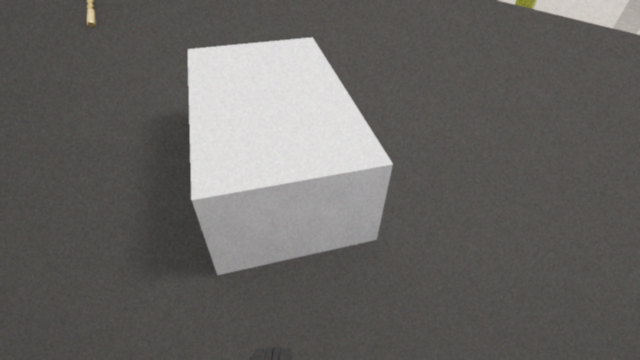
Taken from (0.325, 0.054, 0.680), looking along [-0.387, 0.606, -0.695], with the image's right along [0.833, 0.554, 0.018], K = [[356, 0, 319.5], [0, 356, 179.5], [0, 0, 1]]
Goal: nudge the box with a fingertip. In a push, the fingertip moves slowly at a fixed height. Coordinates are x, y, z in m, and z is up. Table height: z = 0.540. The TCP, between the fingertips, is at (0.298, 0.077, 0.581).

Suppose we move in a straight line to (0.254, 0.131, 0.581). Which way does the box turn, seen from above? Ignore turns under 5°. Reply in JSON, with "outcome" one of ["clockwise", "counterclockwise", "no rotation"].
{"outcome": "no rotation"}

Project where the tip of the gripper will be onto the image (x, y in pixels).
(274, 176)

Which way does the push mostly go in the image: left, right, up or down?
up

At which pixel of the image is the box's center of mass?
(273, 135)

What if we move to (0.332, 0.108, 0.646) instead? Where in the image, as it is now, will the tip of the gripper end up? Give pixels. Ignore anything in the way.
(551, 154)

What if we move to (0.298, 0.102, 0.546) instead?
(323, 334)

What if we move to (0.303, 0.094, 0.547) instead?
(323, 359)
